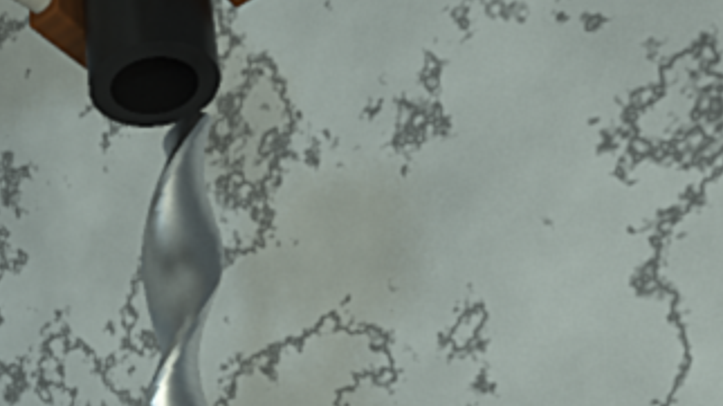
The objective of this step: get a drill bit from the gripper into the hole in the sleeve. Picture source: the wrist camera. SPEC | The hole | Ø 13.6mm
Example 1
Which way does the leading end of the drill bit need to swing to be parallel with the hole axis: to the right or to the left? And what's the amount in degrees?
Left, 6.5 degrees
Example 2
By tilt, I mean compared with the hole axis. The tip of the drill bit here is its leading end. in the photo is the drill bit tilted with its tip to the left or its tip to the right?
right
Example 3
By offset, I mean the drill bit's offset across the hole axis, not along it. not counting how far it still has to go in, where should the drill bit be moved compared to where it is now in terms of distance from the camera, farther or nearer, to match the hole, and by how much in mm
nearer, 5.8 mm
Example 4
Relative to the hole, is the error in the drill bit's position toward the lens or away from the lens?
Away from the lens
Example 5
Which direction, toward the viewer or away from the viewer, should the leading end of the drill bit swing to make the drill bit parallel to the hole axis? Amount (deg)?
Away, 2.9 degrees
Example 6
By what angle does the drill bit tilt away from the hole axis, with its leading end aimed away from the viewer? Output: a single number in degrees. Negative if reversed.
-2.9
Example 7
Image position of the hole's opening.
(154, 86)
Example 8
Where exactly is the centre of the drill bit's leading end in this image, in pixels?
(186, 133)
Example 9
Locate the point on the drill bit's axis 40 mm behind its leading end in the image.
(179, 377)
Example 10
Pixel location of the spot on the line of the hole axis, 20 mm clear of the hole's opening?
(165, 203)
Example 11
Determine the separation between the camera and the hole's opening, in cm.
19.9 cm
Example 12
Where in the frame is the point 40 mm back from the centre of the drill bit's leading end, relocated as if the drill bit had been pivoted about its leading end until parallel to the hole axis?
(209, 370)
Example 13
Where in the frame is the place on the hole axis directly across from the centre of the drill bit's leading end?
(157, 113)
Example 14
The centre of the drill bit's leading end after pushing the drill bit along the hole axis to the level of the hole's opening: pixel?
(184, 107)
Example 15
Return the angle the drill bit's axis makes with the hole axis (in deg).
7.1 degrees
